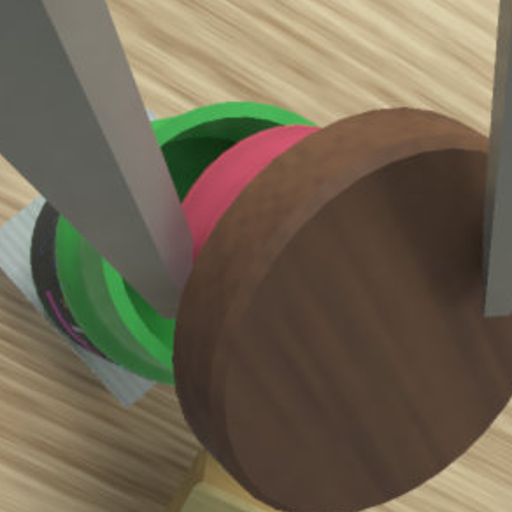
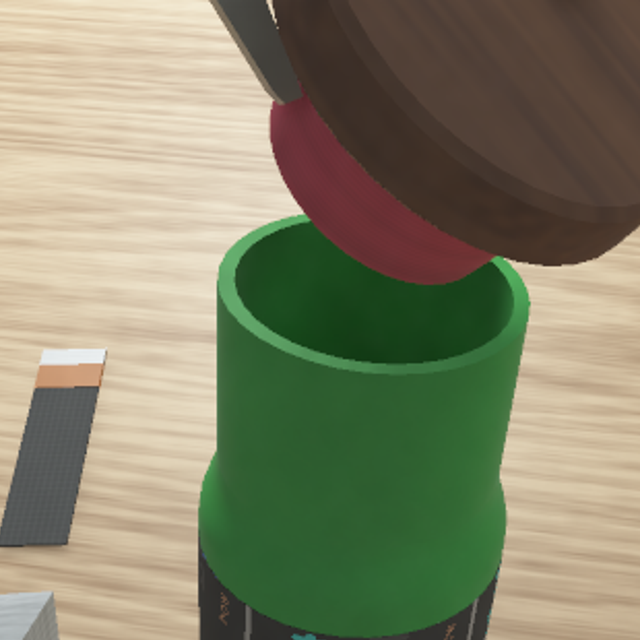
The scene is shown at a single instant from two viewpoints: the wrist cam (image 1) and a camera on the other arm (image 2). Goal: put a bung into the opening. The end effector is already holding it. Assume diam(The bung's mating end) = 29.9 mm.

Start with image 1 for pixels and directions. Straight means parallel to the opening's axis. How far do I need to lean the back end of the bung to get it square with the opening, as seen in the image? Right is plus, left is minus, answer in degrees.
-19.2°

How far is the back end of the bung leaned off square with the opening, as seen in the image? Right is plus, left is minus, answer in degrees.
19.2°

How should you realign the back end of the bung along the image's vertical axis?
Tilt it up

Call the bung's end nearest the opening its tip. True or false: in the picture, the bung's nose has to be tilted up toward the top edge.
False

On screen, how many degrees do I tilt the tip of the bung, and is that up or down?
25.7°, down
